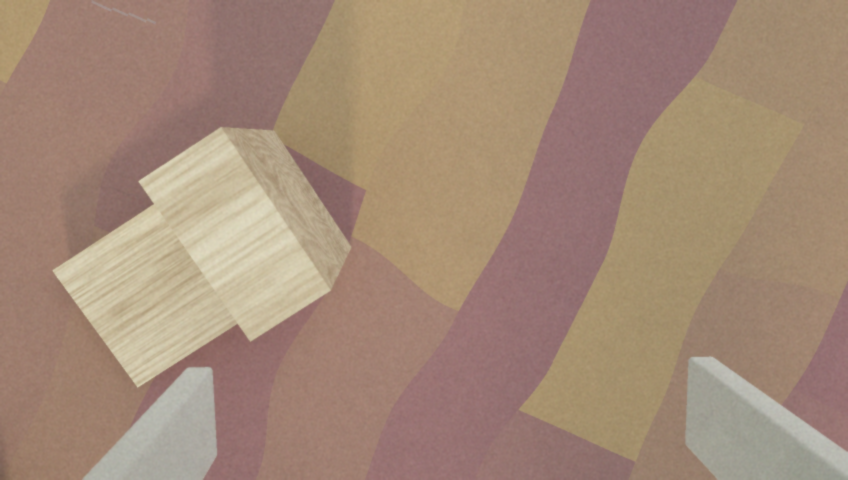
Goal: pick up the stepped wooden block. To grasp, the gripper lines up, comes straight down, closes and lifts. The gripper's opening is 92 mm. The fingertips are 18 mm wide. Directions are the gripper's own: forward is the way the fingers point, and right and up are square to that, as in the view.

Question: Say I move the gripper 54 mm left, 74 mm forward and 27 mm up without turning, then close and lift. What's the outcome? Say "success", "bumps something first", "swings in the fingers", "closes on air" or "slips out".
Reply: success
